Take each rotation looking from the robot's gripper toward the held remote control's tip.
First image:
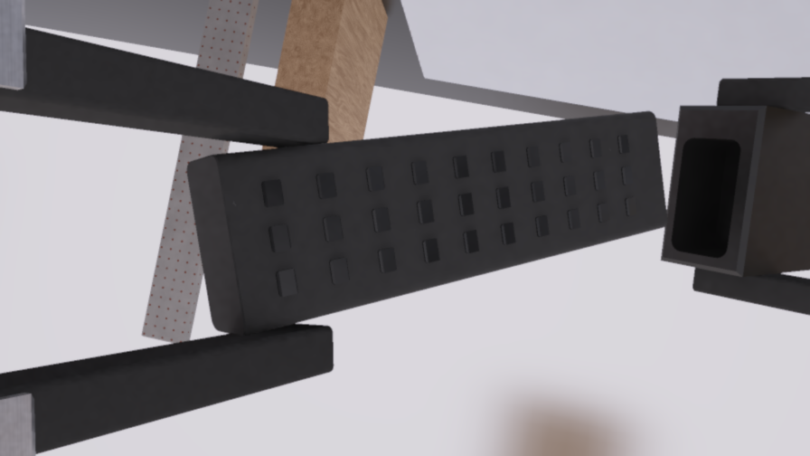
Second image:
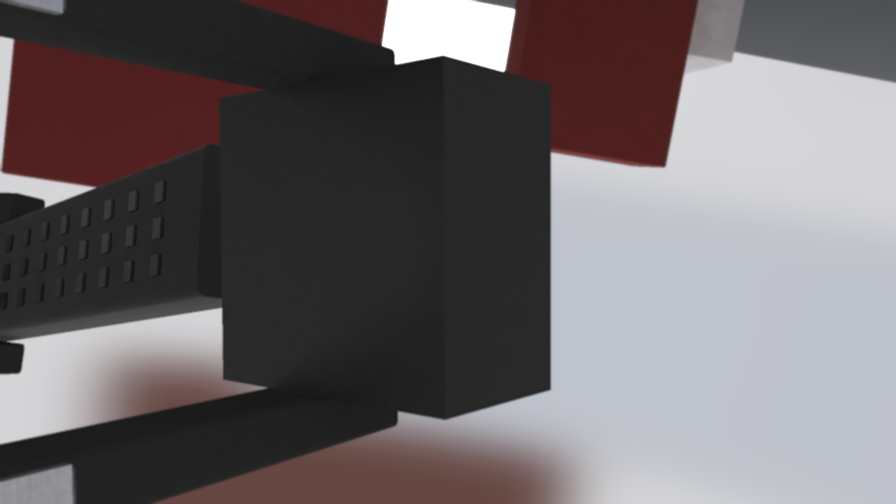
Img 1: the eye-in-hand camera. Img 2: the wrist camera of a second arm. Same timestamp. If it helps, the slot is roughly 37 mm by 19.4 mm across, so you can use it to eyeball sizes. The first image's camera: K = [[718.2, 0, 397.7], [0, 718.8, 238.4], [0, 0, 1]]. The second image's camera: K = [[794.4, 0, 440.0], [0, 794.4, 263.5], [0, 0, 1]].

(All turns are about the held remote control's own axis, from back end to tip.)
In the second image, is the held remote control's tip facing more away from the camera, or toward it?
toward
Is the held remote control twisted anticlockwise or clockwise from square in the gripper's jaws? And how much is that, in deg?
1° anticlockwise
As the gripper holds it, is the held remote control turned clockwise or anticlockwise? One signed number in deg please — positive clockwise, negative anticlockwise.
-1
